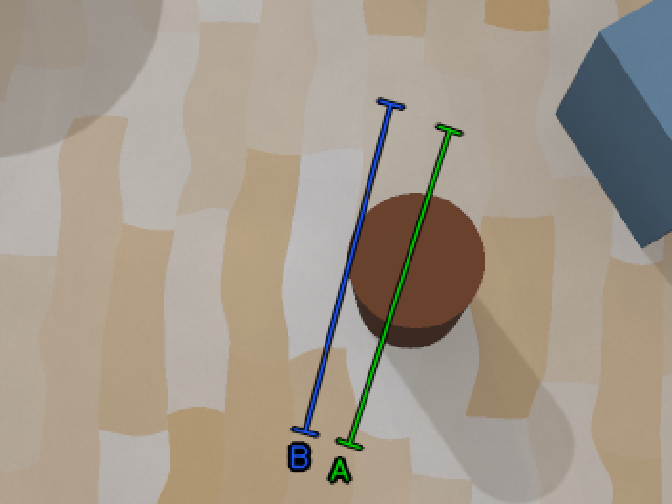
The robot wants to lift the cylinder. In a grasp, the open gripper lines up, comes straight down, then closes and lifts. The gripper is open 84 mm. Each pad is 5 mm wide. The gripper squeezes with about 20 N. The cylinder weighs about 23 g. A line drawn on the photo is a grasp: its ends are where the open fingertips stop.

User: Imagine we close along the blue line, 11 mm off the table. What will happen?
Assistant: It slips out as the fingers close.
